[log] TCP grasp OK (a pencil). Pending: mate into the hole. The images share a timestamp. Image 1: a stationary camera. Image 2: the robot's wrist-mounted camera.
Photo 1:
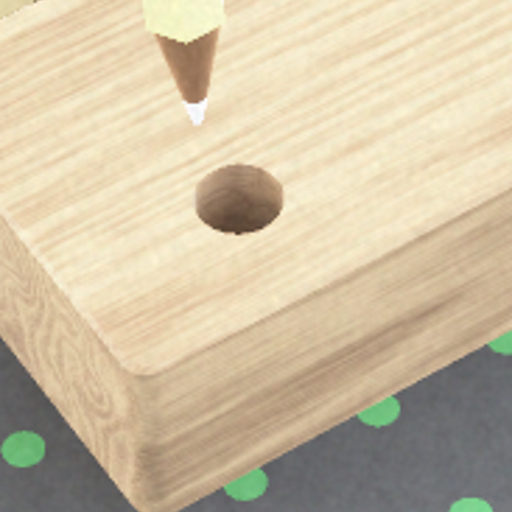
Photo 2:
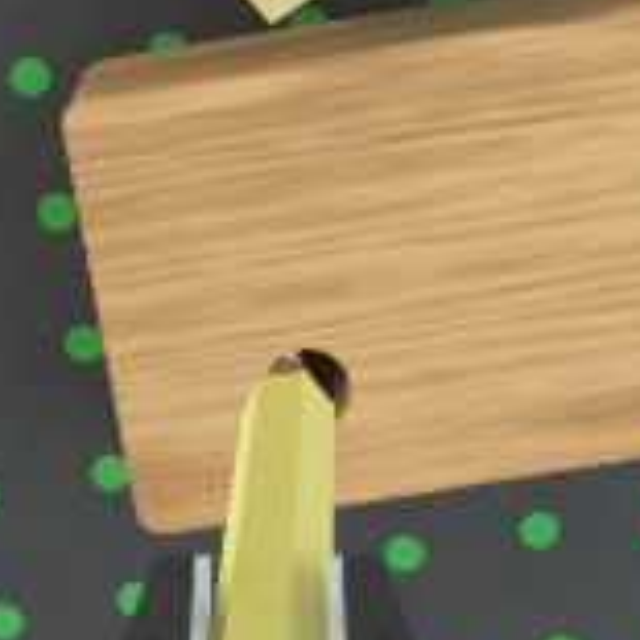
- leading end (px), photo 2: (292, 357)
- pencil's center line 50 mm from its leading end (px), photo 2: (279, 523)
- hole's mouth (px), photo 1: (238, 199)
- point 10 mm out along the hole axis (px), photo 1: (236, 142)
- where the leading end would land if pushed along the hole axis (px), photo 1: (200, 163)
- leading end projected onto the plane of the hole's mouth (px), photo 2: (292, 337)
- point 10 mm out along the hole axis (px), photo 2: (309, 418)
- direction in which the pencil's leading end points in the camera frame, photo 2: [0.04, -0.15, 0.99]

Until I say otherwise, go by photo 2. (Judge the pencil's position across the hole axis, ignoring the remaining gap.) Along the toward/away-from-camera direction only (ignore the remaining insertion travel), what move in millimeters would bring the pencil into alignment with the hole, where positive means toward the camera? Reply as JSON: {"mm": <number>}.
{"mm": -6.9}

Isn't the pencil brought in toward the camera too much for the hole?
Yes
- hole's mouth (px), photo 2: (308, 390)

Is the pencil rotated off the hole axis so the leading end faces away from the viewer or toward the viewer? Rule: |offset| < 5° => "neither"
neither
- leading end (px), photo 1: (197, 121)

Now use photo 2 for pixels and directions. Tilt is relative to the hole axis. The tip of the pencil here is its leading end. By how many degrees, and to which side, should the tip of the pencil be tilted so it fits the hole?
2° to the left

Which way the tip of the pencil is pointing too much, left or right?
It points too much to the right.
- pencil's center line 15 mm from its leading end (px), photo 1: (187, 35)

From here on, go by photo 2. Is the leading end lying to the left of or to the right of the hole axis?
left
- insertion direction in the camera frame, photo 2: [0.00, -0.15, 0.99]

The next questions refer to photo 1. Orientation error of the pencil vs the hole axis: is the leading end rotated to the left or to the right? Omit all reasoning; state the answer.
right

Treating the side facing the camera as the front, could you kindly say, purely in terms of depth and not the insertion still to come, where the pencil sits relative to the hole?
Behind it
